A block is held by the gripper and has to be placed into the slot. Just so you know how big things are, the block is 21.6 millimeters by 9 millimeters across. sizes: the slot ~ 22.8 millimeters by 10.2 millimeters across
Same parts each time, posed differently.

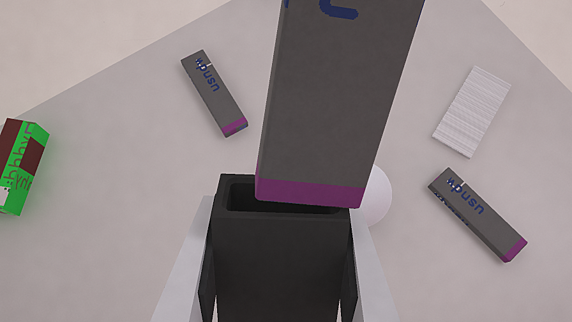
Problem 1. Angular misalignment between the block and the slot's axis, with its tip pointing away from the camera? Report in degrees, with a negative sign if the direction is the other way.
0

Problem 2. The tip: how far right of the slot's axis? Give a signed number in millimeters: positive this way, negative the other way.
5.1
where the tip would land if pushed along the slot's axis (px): (305, 199)

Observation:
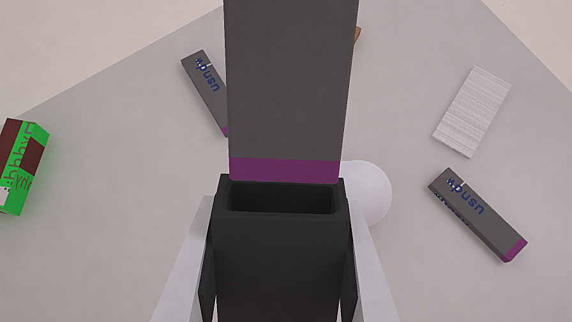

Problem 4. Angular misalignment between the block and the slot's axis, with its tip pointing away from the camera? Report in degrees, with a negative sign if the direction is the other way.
0

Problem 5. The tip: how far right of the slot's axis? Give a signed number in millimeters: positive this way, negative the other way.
0.4
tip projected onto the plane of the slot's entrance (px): (283, 196)

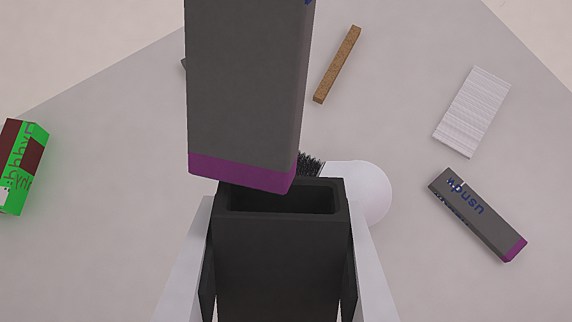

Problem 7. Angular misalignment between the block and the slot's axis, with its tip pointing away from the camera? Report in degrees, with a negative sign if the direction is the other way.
-1

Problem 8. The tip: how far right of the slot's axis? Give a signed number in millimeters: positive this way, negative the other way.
-8.3
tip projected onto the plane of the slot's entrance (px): (242, 186)

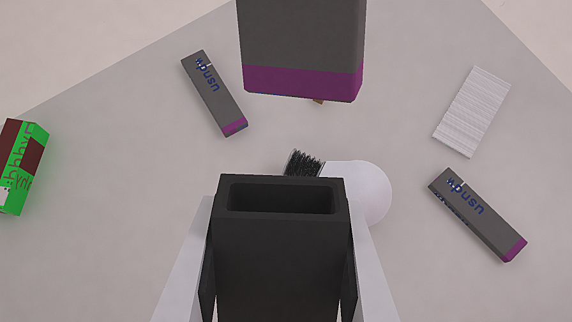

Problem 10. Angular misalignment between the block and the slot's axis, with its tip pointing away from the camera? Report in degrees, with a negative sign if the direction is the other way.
0

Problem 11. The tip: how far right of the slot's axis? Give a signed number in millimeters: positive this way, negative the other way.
3.4
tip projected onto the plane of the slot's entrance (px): (297, 185)

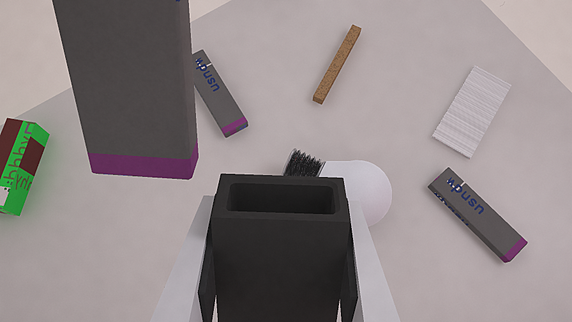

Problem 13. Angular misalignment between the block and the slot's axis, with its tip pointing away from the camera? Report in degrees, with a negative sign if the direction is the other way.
3

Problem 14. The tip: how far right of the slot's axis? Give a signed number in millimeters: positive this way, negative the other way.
-28.4
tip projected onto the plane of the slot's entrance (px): (148, 173)

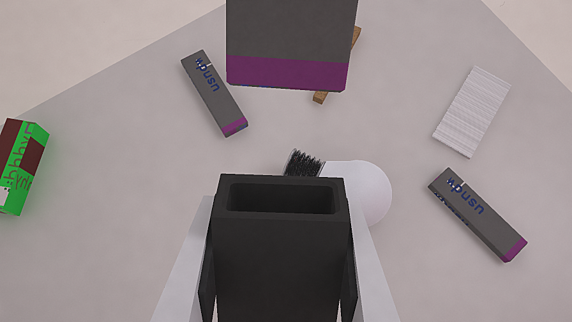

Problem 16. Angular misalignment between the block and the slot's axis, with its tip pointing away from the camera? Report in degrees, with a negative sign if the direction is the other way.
1

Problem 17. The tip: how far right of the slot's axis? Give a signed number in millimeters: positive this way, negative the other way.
0.1
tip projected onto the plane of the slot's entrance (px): (281, 189)

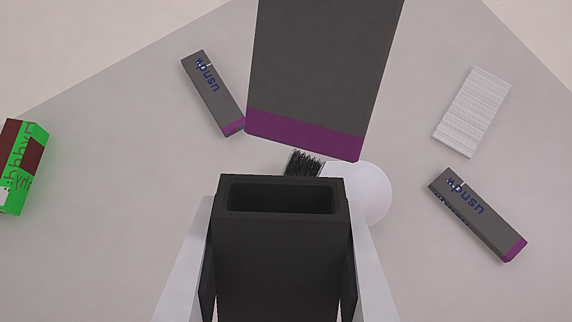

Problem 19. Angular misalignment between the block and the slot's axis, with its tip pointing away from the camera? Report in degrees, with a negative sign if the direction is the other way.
2

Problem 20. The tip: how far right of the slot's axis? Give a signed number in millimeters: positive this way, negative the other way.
4.0
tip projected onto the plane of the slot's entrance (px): (299, 206)

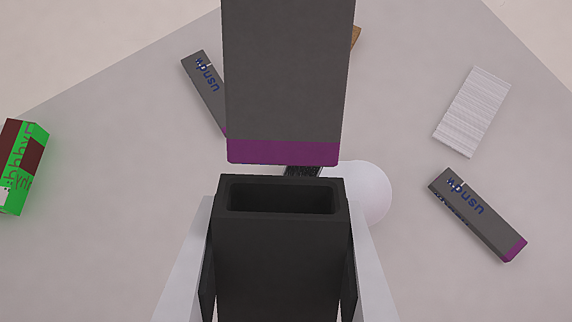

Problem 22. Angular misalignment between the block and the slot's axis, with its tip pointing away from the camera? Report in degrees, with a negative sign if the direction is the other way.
0

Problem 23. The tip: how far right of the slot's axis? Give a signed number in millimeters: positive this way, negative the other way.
0.0
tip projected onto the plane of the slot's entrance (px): (281, 194)
